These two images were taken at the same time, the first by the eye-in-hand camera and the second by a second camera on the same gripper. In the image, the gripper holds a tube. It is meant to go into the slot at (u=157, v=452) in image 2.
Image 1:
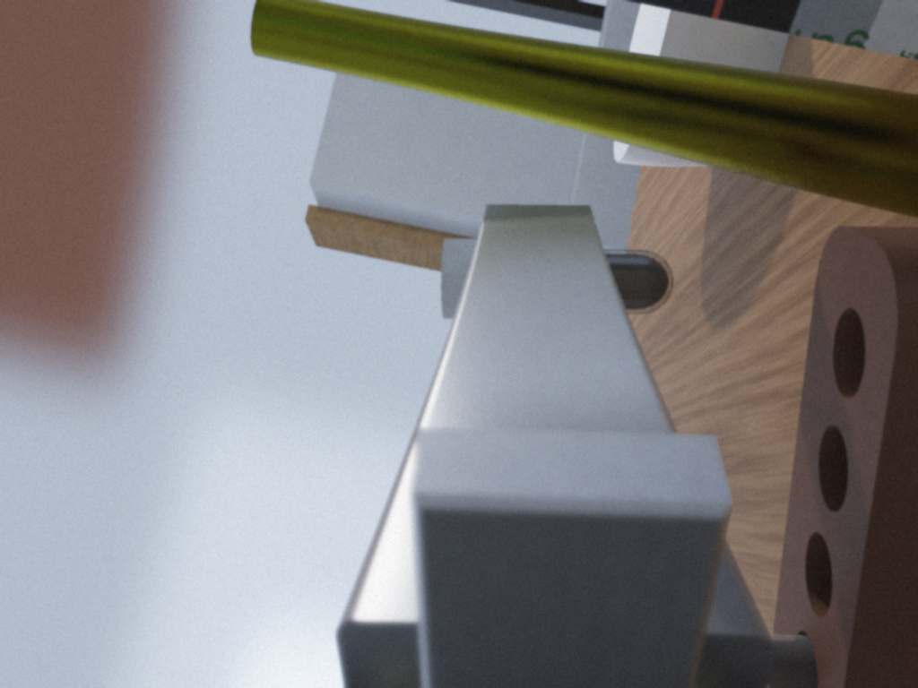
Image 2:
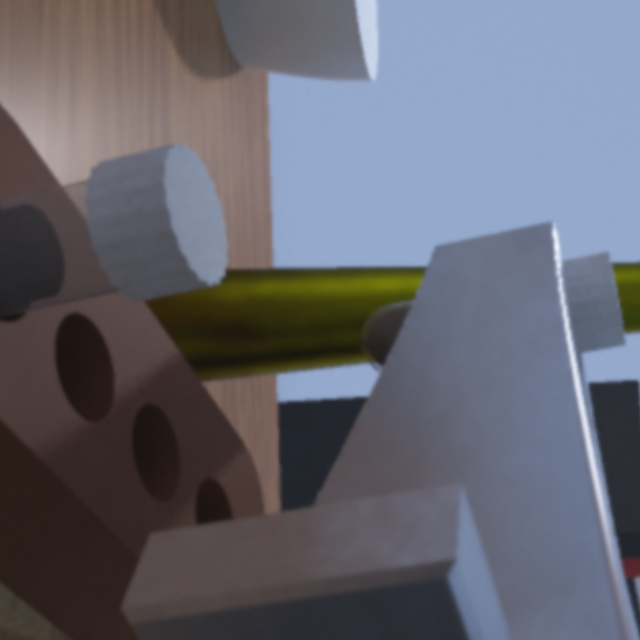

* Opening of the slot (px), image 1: [832, 468]
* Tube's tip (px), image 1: [672, 282]
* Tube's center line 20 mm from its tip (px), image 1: [551, 280]
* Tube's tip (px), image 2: [363, 347]
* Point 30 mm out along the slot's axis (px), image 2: [392, 410]
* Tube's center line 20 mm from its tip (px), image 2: [494, 322]
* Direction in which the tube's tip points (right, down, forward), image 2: [-0.96, 0.18, 0.20]
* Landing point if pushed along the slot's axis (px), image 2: [241, 371]
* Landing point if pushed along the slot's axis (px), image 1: [793, 284]
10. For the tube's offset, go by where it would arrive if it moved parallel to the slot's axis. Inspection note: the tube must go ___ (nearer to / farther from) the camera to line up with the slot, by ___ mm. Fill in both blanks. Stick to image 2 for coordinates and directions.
Nearer to, 33 mm
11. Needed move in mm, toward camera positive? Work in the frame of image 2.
33 mm
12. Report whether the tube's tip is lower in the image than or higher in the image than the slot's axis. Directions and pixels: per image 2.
Higher
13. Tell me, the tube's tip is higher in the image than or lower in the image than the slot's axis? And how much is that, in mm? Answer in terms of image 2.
9 mm higher
